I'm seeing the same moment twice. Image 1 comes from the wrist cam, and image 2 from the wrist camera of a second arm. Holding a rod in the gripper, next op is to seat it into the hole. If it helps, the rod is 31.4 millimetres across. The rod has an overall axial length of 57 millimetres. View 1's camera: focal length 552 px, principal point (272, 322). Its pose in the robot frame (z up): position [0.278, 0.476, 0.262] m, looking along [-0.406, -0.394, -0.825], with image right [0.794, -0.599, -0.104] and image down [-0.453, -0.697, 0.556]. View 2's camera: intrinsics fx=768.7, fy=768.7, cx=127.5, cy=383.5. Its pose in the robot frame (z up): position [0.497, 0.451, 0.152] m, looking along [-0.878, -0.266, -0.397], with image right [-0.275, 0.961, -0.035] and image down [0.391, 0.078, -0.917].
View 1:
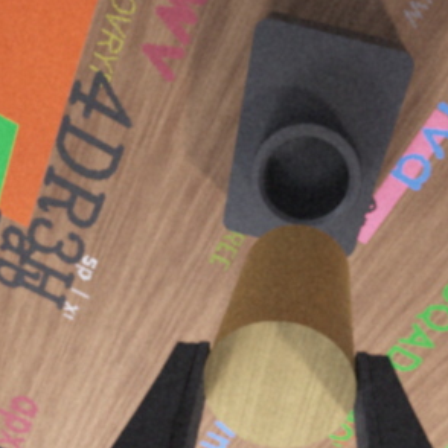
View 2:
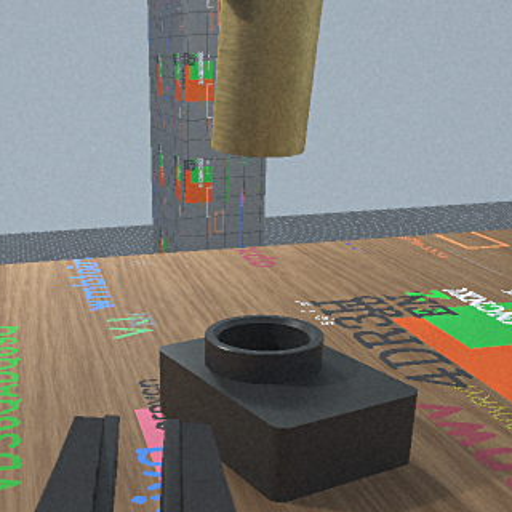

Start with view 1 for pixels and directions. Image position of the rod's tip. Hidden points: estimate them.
(296, 275)
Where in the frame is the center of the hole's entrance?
(305, 181)
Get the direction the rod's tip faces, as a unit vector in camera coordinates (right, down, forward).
[0.10, -0.48, 0.87]
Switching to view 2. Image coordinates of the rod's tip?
(257, 148)
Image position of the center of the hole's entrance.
(263, 332)
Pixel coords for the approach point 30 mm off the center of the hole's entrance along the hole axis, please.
(266, 253)
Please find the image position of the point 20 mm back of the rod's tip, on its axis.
(263, 85)
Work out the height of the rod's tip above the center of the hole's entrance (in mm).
65.5
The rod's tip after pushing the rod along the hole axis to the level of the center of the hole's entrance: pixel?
(251, 330)
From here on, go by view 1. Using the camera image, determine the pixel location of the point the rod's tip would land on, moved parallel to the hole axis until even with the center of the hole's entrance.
(307, 194)
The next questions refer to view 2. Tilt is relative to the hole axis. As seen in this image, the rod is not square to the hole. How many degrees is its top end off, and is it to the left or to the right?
3.8 degrees, to the right
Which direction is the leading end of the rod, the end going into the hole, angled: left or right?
left
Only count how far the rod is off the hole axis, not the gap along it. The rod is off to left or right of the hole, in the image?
Left
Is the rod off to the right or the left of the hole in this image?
The left
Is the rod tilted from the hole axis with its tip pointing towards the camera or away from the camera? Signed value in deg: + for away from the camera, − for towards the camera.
3.9
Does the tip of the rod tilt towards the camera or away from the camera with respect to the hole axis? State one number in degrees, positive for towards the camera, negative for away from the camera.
-3.9
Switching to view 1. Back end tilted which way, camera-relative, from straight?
Toward the camera.
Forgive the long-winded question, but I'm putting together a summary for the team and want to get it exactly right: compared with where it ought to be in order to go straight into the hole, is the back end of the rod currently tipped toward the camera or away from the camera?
Toward
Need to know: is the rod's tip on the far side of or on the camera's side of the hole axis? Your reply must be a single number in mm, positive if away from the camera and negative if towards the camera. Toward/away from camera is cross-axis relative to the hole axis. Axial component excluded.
5.0
